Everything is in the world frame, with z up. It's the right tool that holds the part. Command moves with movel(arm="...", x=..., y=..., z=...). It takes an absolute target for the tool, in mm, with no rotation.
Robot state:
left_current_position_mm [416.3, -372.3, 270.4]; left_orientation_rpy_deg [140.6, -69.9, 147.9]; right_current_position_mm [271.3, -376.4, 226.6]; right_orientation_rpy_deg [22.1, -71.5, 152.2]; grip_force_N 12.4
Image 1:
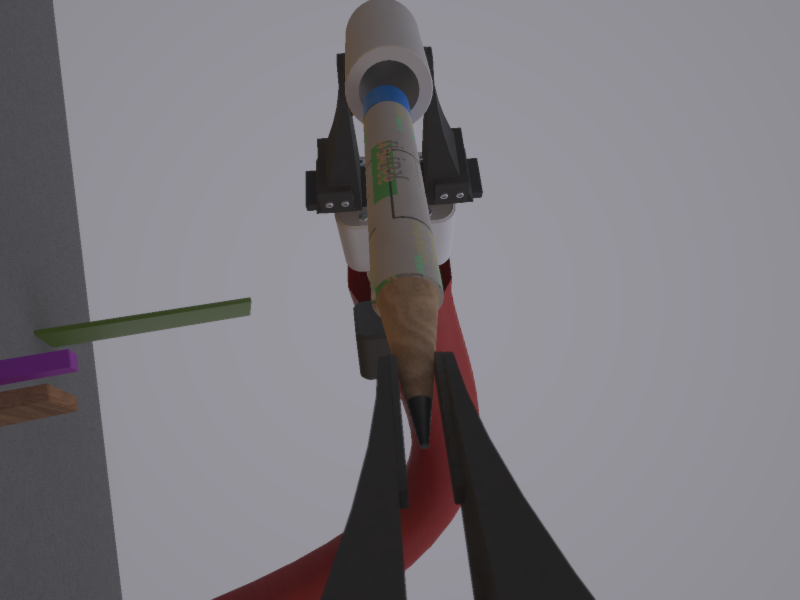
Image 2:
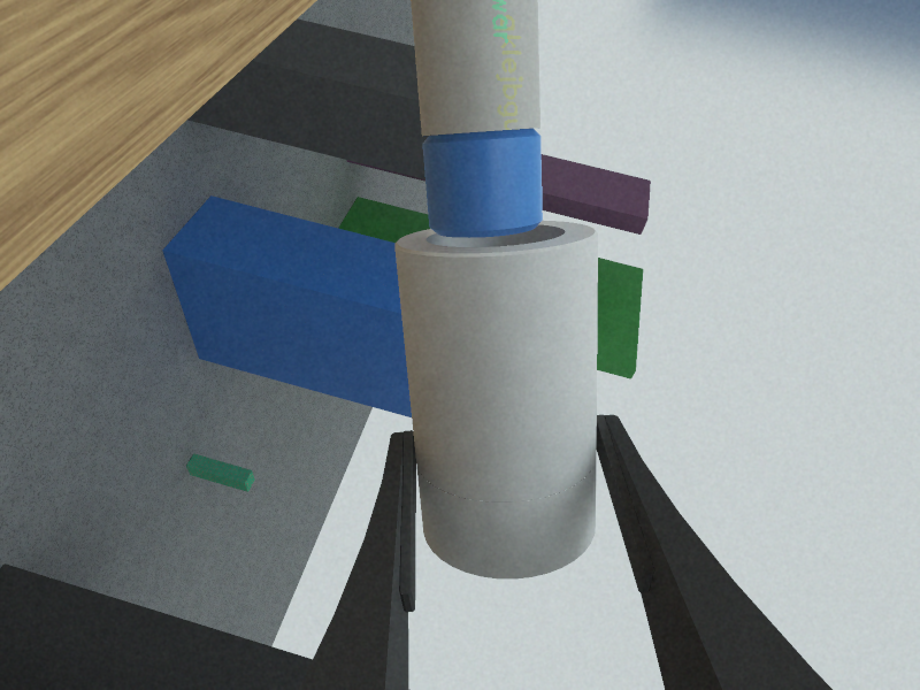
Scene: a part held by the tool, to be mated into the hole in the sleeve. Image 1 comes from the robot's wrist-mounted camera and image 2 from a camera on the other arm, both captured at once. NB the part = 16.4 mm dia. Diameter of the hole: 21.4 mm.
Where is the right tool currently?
[271.3, -376.4, 226.6]
